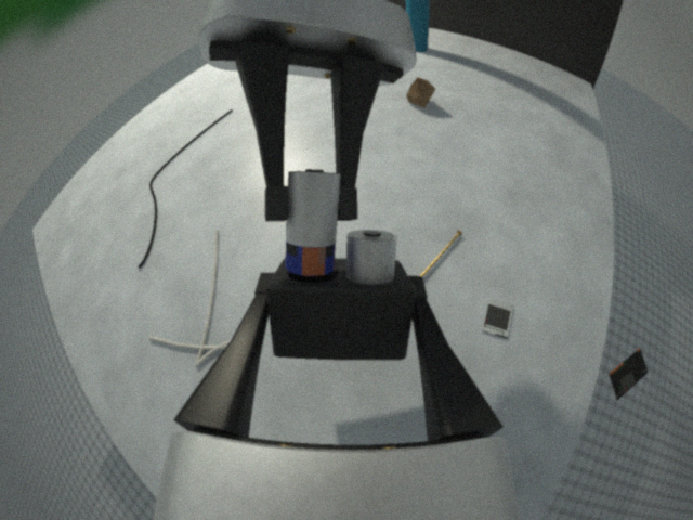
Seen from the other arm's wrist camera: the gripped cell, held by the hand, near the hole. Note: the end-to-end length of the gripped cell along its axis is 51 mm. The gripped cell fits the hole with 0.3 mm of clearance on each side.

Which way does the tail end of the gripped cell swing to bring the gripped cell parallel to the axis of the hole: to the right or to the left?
left

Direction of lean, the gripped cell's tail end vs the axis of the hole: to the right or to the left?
right

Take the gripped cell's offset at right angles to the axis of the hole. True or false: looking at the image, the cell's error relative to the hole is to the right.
False

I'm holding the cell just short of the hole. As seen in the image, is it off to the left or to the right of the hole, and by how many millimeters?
To the left, 1.5 mm
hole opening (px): (312, 272)
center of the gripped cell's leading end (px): (309, 267)
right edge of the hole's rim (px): (337, 272)
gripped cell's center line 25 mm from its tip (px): (311, 221)
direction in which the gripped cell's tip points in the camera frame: [-0.07, 0.95, 0.31]
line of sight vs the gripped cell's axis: 70°
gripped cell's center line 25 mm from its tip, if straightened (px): (309, 221)
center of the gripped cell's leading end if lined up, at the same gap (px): (312, 266)
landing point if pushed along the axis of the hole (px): (309, 273)
